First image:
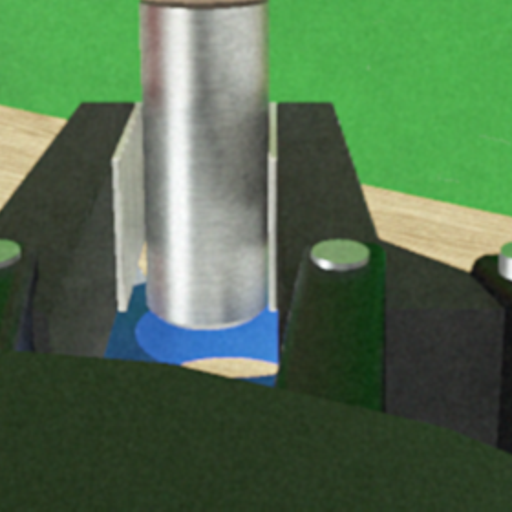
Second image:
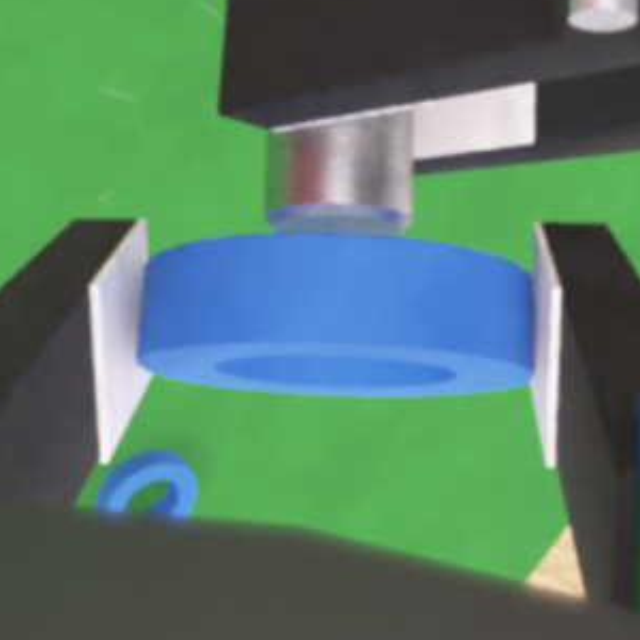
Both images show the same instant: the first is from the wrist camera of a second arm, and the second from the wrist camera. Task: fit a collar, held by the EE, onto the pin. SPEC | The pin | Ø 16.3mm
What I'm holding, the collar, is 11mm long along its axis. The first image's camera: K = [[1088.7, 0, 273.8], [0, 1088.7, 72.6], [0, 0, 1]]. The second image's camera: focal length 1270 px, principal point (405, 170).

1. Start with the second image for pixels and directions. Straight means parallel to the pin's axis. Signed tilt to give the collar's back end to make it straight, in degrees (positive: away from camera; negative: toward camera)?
+2°

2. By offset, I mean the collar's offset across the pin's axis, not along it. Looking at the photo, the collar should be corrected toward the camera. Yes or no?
Yes
